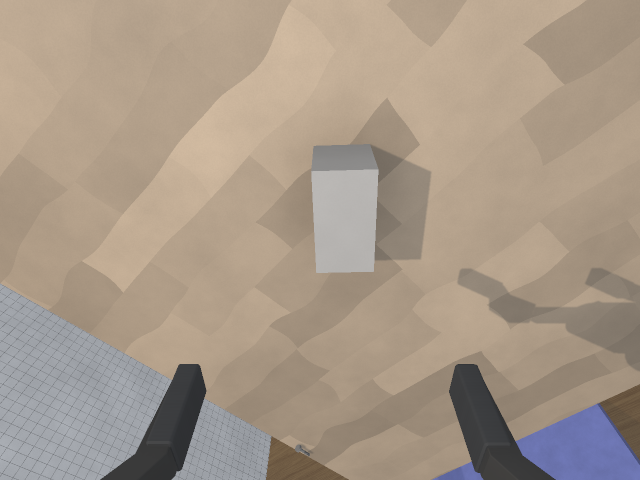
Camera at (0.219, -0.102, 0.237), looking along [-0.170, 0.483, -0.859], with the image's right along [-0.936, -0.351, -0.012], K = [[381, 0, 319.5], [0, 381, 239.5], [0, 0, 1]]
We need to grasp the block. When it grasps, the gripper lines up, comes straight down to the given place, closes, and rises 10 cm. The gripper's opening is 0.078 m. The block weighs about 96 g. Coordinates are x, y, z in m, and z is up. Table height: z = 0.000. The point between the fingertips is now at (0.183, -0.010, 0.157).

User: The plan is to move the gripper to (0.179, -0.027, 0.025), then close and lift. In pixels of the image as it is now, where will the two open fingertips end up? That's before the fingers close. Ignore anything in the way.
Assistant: (277, 179) and (409, 178)

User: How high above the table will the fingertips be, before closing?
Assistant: 0.025 m

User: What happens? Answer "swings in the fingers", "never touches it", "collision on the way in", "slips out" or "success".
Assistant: success
